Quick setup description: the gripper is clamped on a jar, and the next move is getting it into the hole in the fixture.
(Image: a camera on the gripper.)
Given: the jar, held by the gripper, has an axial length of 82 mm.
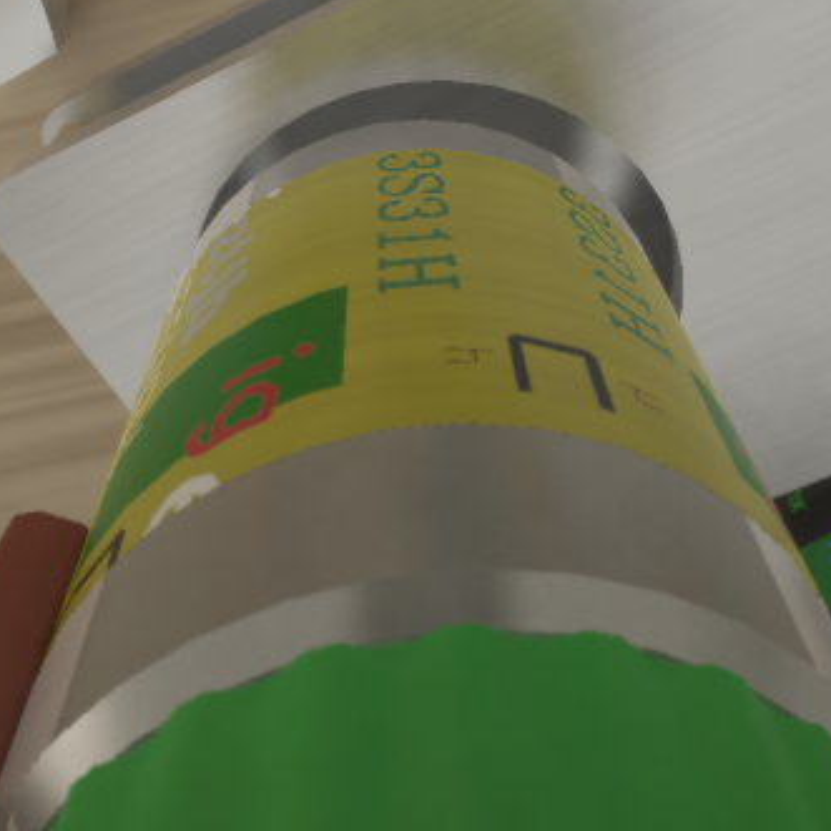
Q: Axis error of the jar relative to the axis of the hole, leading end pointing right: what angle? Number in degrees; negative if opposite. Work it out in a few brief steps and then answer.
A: Leading end at (417, 342)
50 mm back along its center line: (441, 715)
If it were straight, that would be at (410, 766)
The difference has a component of 30.6 px right
At about 11.89 px/mm, that's 30.6 / 11.89 = 2.6 mm
Its tail end leans asin(2.6 / 50) = 3° that way, so its leading end points left
=> -3
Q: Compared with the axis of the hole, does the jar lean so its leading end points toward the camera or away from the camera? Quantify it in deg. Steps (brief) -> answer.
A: If it were straight, the jar would be seen about 41° from end-on
It's seen about 35° from end-on
Its tail end leans 41 - 35 = 6° toward the camera, so its leading end points away from the camera
=> away, 6°
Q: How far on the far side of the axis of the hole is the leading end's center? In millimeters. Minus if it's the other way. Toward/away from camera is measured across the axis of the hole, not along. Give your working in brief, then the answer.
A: Leading end at (417, 342), hole at (437, 302)
Gap along the axis ≈ 5.3 mm
Pushed straight in, it lands at (417, 315)
Its miss has a component of 13.3 px away from the camera
Scale that way ≈ 5.96 px/mm
Offset = 13.3 / 5.96 = 2.2 mm
=> 2.2
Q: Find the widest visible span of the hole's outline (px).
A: 491 px
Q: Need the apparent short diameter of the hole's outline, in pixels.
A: 408 px
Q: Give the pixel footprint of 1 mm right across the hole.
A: 7.2
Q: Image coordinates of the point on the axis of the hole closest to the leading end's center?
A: (437, 329)
